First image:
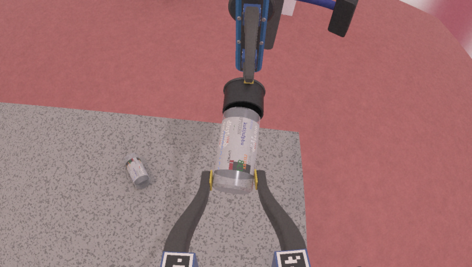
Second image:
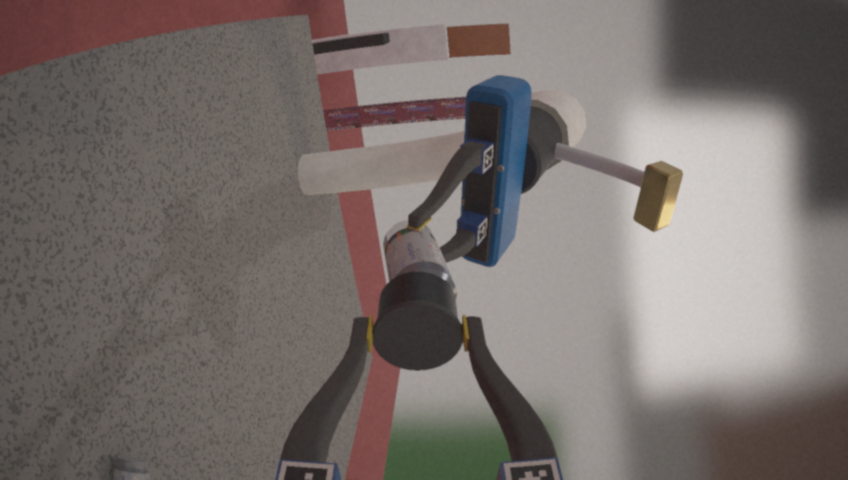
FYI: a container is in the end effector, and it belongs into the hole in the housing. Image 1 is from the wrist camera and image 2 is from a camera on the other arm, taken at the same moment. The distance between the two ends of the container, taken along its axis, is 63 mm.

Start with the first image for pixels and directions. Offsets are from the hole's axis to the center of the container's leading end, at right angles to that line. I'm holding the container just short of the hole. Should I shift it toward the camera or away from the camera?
I should shift it away from the camera.

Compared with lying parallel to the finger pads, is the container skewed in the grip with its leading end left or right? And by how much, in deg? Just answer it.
Right, 9°
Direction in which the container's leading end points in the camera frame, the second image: [0.16, 0.41, -0.90]

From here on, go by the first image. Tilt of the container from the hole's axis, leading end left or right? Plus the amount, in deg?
Right, 4°

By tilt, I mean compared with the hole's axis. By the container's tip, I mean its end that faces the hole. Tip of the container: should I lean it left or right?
Left.
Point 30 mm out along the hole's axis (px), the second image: (417, 268)
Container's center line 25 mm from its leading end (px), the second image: (418, 273)

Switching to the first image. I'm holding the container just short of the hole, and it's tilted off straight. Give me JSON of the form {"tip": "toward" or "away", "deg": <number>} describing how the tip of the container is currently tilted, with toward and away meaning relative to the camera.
{"tip": "toward", "deg": 8}

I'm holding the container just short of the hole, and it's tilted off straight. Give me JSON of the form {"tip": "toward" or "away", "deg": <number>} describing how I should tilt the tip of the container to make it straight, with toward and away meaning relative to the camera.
{"tip": "away", "deg": 8}
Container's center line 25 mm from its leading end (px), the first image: (238, 143)
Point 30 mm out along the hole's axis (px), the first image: (241, 145)
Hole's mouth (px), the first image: (243, 113)
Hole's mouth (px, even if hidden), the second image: (417, 303)
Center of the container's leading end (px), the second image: (425, 299)
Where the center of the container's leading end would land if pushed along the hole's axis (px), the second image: (425, 304)
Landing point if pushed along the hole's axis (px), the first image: (242, 110)
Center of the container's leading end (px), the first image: (242, 114)
